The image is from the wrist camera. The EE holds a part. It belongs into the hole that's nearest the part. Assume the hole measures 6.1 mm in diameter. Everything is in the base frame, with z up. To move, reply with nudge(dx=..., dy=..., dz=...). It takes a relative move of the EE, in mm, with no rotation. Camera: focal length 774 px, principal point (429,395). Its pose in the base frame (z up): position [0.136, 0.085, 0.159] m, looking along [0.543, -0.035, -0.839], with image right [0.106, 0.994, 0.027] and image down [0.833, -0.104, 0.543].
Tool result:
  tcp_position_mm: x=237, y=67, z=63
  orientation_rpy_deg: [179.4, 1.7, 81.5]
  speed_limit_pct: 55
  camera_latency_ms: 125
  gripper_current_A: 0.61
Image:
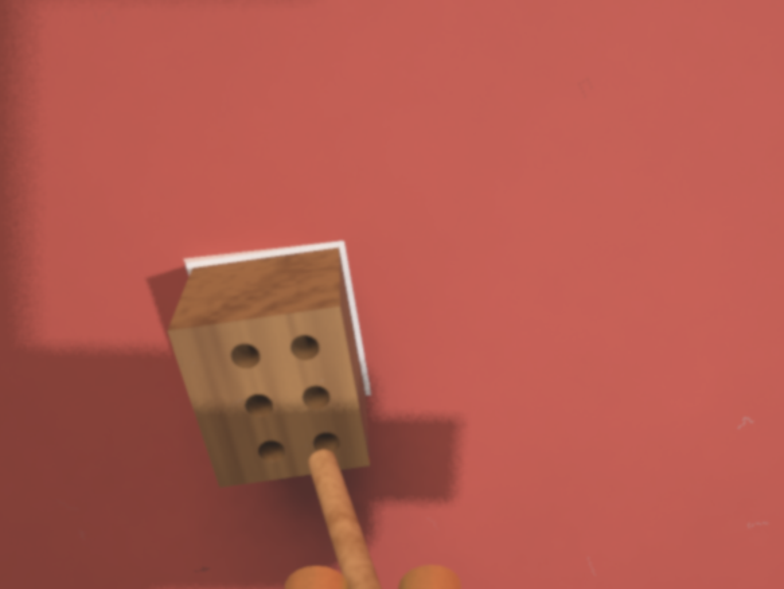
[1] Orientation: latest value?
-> [179.4, 1.7, 81.5]
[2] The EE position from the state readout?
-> x=237, y=67, z=63
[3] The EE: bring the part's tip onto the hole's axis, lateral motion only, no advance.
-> nudge(dx=3, dy=0, dz=0)
